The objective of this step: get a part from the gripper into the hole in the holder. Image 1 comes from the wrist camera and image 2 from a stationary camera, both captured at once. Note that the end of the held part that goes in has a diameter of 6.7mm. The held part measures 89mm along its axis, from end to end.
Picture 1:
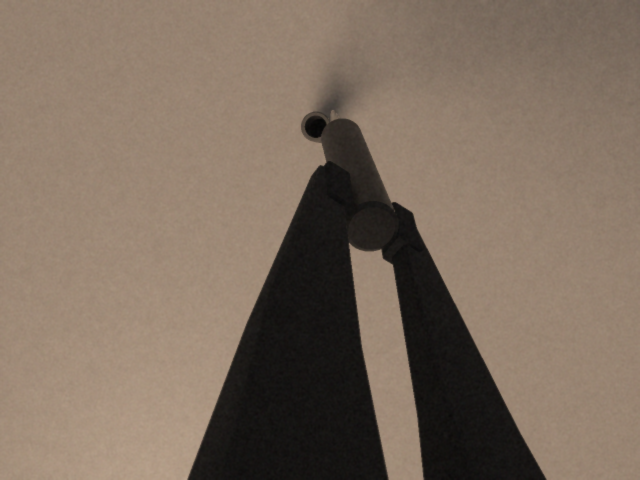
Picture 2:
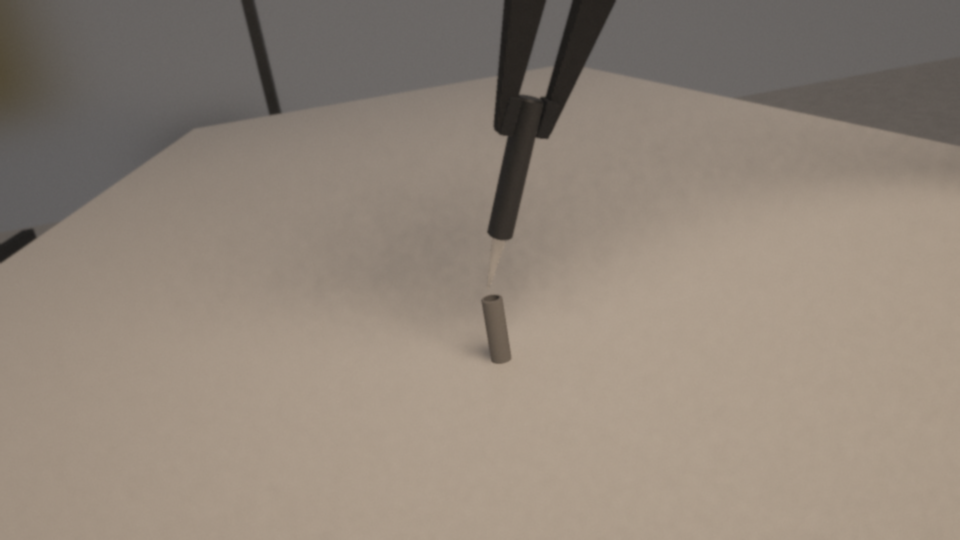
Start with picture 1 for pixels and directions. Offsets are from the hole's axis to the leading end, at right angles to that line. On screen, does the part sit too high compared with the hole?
Yes
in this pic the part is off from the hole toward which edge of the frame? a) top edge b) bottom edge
a
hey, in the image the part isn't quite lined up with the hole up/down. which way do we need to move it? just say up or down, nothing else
down
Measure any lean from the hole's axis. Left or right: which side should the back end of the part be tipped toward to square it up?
Left
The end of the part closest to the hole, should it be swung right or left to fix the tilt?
It should be swung right.
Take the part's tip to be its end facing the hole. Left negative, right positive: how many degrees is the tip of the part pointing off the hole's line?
-7°
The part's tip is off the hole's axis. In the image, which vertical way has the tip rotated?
Up
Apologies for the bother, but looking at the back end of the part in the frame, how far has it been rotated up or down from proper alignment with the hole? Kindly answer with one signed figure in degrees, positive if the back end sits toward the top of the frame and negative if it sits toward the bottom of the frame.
-19°
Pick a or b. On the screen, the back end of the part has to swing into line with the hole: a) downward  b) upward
b
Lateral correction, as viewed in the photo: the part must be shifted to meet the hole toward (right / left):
Left
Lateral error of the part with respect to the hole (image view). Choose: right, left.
Right
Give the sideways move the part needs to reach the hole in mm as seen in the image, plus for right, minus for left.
-6 mm
